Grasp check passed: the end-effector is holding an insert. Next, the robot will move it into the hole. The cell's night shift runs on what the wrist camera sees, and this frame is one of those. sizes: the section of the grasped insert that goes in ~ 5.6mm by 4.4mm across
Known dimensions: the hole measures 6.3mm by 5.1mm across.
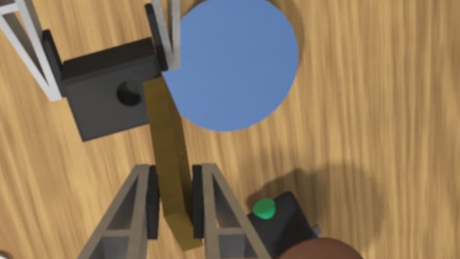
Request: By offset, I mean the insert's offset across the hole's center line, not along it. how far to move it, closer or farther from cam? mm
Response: farther, 0.8 mm
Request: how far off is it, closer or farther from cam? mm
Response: closer, 0.8 mm
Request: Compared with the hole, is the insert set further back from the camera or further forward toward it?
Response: Further forward
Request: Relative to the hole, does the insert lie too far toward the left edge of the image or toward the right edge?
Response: It lies too far toward the right edge.
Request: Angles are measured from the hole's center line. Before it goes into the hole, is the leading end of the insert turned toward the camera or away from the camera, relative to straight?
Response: toward
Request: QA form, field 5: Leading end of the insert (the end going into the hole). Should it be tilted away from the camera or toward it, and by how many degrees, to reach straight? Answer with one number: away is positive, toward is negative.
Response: 18.3°
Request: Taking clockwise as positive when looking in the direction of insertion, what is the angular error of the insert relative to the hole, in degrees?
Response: -5.5°
